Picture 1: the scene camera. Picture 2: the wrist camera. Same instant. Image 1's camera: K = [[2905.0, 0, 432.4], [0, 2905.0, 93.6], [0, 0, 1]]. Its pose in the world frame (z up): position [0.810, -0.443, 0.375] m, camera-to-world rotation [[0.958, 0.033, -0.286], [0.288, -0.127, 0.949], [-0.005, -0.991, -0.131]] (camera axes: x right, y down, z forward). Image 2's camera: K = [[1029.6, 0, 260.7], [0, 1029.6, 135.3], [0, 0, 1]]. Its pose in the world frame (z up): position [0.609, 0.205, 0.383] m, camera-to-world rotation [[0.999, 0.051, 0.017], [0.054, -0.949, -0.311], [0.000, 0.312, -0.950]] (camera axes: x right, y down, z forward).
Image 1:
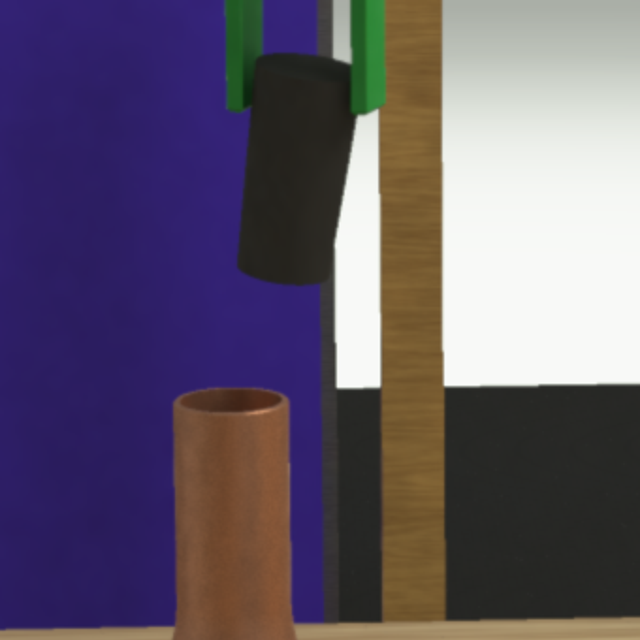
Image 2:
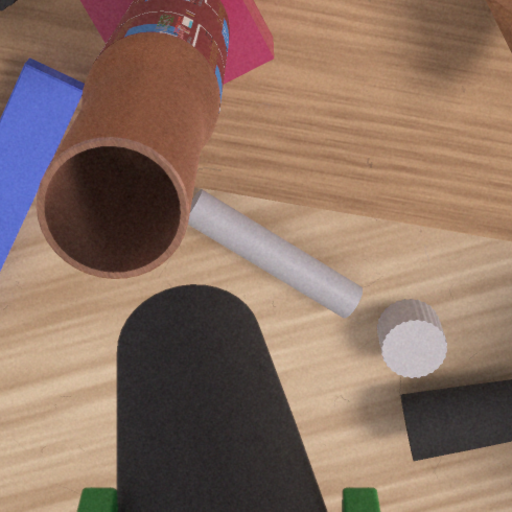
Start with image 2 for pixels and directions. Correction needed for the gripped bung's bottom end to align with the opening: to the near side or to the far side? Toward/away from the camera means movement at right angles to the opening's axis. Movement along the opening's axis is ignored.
near side
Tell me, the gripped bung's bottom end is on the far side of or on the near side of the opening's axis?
far side
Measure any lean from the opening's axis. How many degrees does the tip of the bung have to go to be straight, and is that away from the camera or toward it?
2°, away from the camera
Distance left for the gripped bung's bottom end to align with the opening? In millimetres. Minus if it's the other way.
16.1
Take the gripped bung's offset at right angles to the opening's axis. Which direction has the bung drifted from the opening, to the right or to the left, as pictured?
It has drifted to the right.
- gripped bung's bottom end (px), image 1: [283, 270]
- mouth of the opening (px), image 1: [230, 400]
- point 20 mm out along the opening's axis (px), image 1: [229, 310]
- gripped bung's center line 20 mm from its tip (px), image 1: [295, 181]
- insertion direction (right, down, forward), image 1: [0.01, 0.99, 0.13]
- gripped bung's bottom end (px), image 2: [189, 347]
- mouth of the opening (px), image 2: [112, 210]
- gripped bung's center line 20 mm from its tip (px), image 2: [206, 441]
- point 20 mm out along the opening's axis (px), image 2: [93, 262]
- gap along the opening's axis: 31.0 mm
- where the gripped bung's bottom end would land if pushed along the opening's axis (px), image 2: [202, 253]
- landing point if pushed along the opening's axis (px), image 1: [285, 411]
